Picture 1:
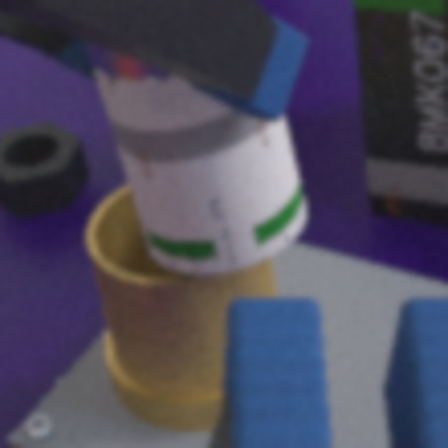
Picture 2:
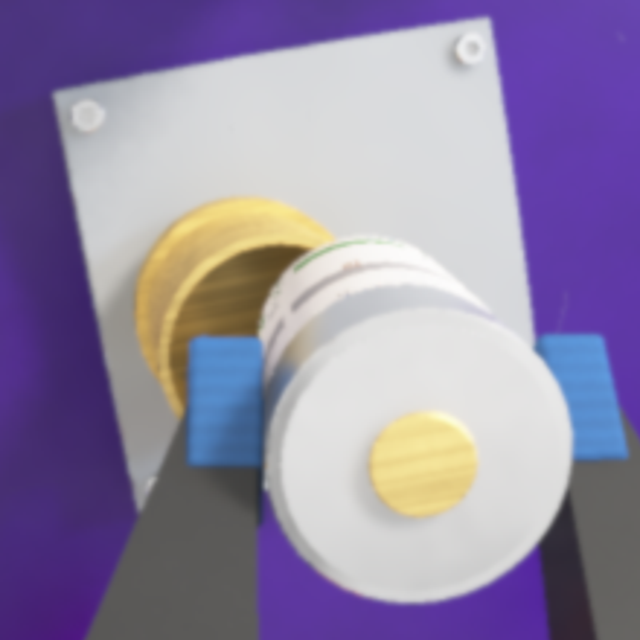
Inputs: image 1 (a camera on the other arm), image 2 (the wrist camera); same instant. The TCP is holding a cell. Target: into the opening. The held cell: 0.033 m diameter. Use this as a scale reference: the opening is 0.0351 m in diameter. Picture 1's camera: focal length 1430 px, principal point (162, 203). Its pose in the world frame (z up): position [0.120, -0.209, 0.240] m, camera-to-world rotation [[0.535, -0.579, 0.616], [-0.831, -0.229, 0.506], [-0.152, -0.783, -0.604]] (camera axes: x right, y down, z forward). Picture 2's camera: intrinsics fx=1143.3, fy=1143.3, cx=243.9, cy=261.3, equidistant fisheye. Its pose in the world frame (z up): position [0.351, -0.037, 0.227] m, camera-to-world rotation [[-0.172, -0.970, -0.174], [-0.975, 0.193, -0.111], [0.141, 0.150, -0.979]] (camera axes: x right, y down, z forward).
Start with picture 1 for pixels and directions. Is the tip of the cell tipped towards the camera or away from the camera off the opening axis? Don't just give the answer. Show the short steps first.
Tip at (226, 227)
30 mm back along its center line: (192, 101)
If it were straight, that would be at (207, 107)
The difference has a component of 9.4 px away from the camera
At about 2.85 px/mm, that's 9.4 / 2.85 = 3.3 mm
Its back end leans asin(3.3 / 30) = 6° that way, so its tip points towards the camera
Answer: towards
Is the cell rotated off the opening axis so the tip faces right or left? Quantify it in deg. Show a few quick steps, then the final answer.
Tip at (226, 227)
30 mm back along its center line: (192, 101)
If it were straight, that would be at (207, 107)
The difference has a component of 13.7 px left
At about 5.16 px/mm, that's 13.7 / 5.16 = 2.7 mm
Its back end leans asin(2.7 / 30) = 5° that way, so its tip points right
Answer: right, 5°
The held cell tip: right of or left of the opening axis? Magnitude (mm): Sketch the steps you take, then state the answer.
Tip at (226, 227), opening at (175, 224)
Gap along the axis ≈ 3.1 mm
Pushed straight in, it lands at (228, 238)
Its miss has a component of 49.5 px right
Scale that way ≈ 4.79 px/mm
Offset = 49.5 / 4.79 = 10.3 mm
Answer: right, 10.3 mm
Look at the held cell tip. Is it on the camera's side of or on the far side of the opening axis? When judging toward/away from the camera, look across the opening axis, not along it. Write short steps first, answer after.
Picture 1: tip at (226, 227), opening at (175, 224)
Picture 2: tip at (363, 341), opening at (279, 353)
Let g be the gap along the axis, d the offset away from picture 1's camera, and s the offset to the right in picture 1
s ≈ 10.3 mm
In picture 1 it looks -2.6 mm out along the axis: 0.79 g + 0.62 d - 0.01 s = -2.6
In picture 2 it looks 6.4 mm out along the axis: 0.28 g - 0.94 d - 0.19 s = 6.4
Solving: g = 3.1 mm, d = -8.0 mm
Answer: camera's side
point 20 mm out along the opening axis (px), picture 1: (161, 147)
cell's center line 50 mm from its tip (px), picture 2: (408, 433)
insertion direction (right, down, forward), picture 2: [-0.14, -0.15, 0.98]
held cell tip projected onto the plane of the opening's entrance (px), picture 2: (359, 336)
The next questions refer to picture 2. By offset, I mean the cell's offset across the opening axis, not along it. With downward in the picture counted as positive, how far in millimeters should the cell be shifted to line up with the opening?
+2.3 mm
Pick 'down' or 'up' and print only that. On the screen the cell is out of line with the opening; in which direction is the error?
up
